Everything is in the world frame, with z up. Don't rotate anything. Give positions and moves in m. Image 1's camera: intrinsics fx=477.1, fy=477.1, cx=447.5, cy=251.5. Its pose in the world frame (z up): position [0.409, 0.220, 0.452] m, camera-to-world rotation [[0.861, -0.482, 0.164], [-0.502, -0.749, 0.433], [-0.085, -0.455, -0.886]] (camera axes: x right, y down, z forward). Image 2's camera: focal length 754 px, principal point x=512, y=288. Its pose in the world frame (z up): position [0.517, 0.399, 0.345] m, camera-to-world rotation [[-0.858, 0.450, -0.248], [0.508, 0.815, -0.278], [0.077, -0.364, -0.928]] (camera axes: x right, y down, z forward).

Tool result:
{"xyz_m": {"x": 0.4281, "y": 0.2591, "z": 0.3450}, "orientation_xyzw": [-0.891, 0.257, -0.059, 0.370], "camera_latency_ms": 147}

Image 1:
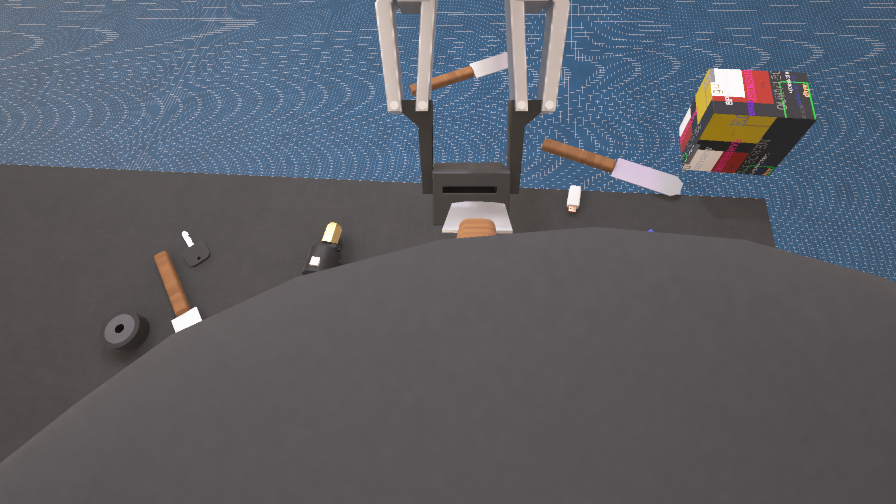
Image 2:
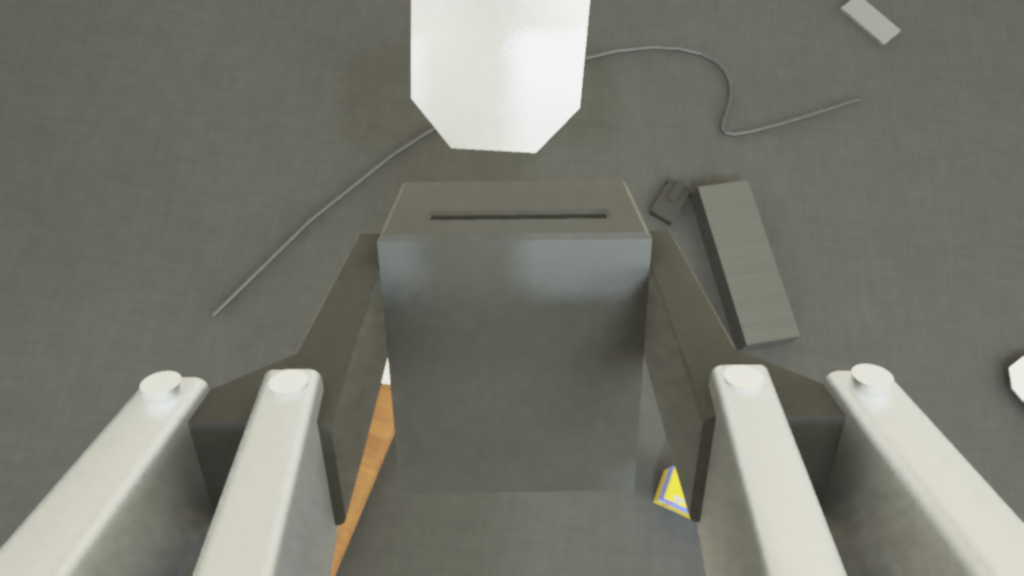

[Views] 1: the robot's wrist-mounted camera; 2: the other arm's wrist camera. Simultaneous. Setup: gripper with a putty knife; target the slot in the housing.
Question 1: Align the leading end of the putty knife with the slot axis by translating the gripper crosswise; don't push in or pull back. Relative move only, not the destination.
{"x": -0.0015, "y": 0.0050, "z": 0.0038}
